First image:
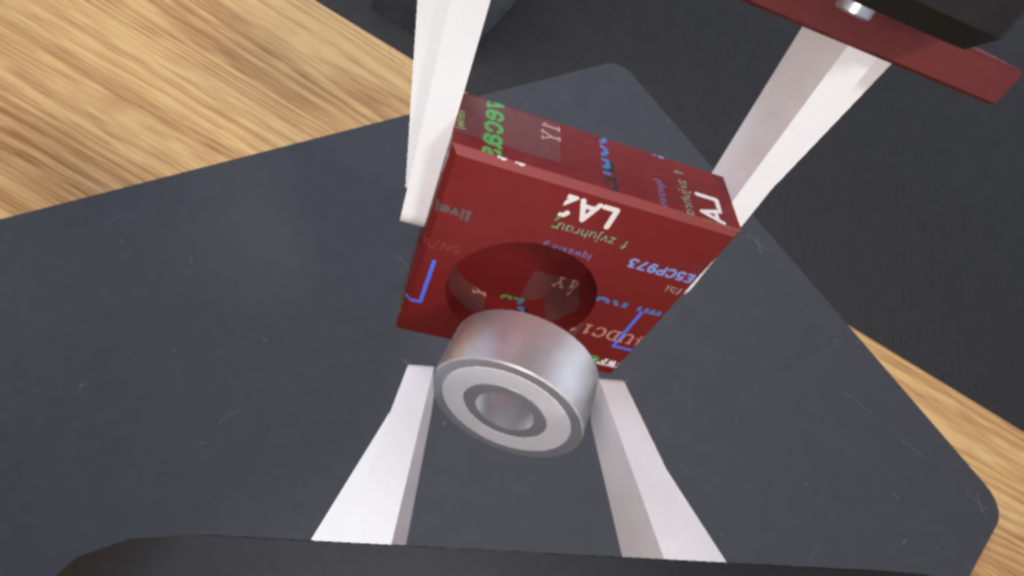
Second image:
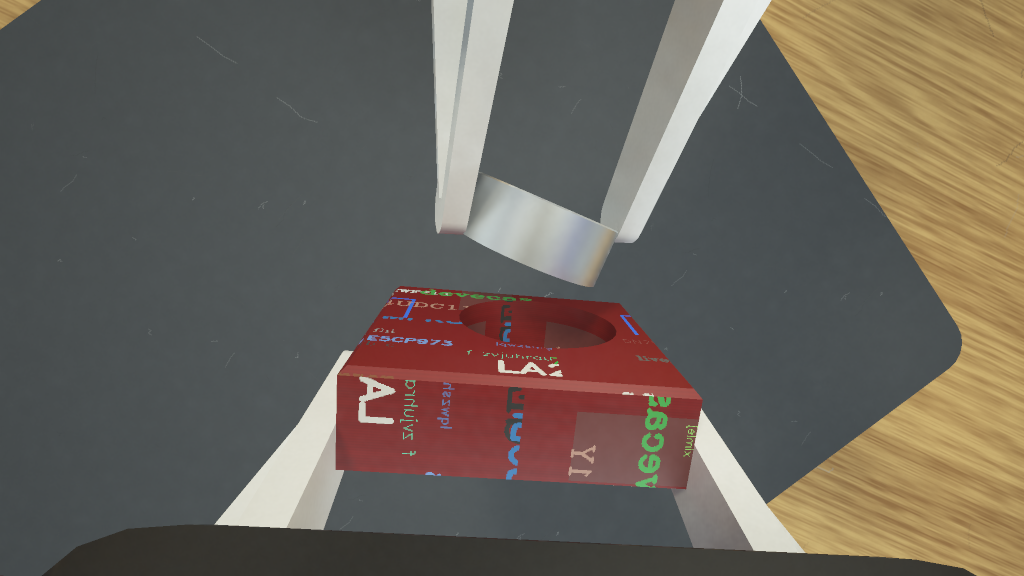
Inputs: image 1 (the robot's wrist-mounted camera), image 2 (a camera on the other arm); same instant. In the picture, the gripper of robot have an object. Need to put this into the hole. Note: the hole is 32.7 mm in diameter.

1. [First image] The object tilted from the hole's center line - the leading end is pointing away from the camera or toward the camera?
away
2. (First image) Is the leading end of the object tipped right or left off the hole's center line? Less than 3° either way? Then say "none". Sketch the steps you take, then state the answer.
Leading end at (524,363)
10 mm back along its center line: (508,401)
If it were straight, that would be at (523,406)
The difference has a component of 15.3 px left
At about 5.03 px/mm, that's 15.3 / 5.03 = 3.0 mm
Its rear end leans asin(3.0 / 10) = 17° that way, so its leading end points right
So: right
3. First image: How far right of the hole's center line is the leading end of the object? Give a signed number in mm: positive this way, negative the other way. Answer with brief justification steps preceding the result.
Leading end at (524,363), hole at (520,296)
Gap along the axis ≈ 12.4 mm
Pushed straight in, it lands at (525,316)
Its miss has a component of 4.6 px right
Scale that way ≈ 4.55 px/mm
Offset = 4.6 / 4.55 = 1.0 mm
So: 1.0
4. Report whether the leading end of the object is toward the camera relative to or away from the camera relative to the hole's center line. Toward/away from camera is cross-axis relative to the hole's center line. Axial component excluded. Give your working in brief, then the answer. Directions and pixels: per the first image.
The first image: leading end at (524,363), hole at (520,296)
The second image: leading end at (525,255), hole at (537,321)
Let g be the gap along the axis, d the offset away from the first image's camera, and s the offset to the right in the first image
s ≈ 1.0 mm
In the first image it looks 14.1 mm out along the axis: 0.77 g + 0.64 d = 14.1
In the second image it looks 13.6 mm out along the axis: 0.96 g + 0.26 d - 0.12 s = 13.6
Solving: g = 12.3 mm, d = 7.2 mm
So: away
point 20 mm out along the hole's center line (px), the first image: (519,376)
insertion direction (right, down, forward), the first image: [0.02, -0.76, 0.65]
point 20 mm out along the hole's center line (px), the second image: (547,225)
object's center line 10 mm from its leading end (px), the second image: (544,212)
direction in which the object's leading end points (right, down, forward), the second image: [-0.39, 0.90, 0.17]
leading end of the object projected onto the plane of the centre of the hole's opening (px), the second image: (520,311)
